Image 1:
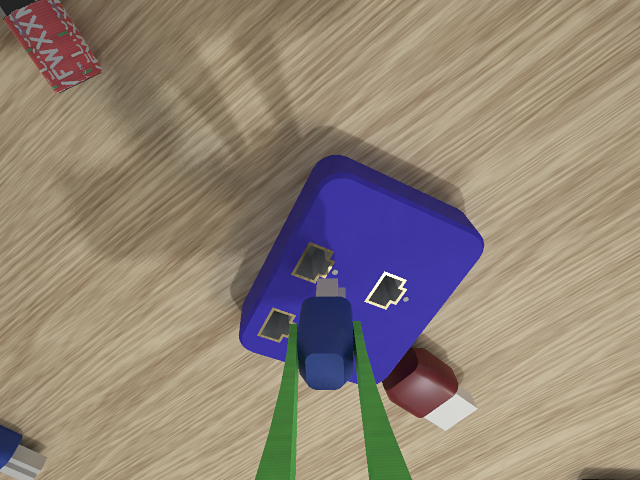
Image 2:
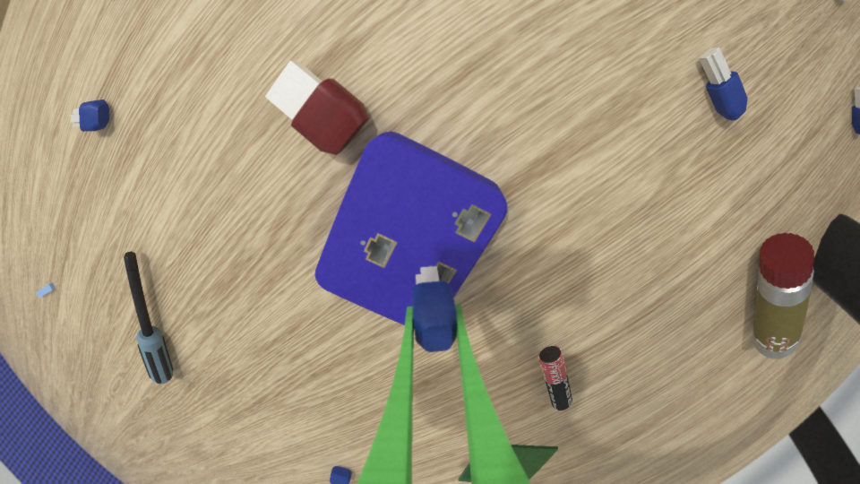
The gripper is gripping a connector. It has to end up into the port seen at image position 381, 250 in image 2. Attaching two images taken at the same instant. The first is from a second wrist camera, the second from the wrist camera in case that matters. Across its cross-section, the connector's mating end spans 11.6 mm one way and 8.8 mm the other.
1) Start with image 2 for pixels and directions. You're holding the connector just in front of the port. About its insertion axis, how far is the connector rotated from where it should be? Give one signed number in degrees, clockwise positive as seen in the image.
-29°

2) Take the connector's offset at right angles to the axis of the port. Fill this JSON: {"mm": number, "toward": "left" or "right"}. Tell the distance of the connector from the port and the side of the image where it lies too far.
{"mm": 22.3, "toward": "right"}

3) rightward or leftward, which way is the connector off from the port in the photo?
rightward

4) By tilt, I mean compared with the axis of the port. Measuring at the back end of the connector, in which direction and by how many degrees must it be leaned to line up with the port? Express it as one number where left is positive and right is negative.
+7°

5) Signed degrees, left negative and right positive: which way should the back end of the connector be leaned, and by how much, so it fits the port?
-7°

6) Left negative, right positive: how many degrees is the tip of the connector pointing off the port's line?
-7°

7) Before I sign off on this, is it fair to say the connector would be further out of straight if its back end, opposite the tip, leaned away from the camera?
Yes

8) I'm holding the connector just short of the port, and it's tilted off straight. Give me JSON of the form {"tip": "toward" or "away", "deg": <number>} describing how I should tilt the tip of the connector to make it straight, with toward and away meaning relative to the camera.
{"tip": "away", "deg": 2}

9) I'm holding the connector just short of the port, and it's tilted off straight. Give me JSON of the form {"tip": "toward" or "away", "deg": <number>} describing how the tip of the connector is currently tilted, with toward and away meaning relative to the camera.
{"tip": "toward", "deg": 2}

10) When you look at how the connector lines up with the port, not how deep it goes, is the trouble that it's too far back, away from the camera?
Yes
